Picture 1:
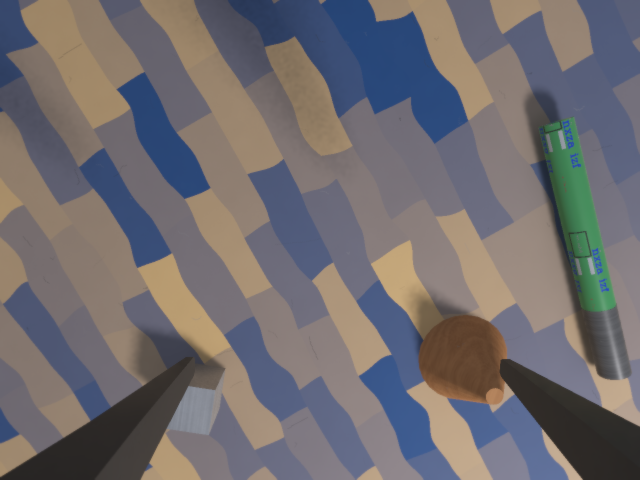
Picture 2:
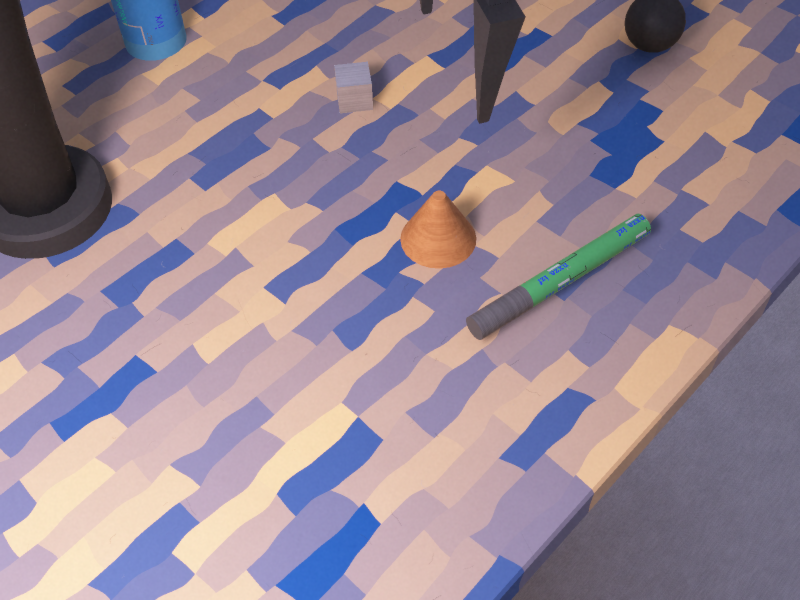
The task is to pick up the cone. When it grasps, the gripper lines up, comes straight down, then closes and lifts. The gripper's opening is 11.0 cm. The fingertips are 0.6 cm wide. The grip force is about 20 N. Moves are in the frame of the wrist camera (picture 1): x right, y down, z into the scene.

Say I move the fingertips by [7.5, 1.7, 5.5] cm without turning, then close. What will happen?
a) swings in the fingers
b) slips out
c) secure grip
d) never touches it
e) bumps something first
b

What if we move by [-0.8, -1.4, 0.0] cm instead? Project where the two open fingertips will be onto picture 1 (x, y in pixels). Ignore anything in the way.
[173, 325] and [478, 328]

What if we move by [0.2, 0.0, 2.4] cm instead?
[217, 347] and [481, 349]

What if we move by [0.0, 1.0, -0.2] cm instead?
[193, 394] and [502, 395]
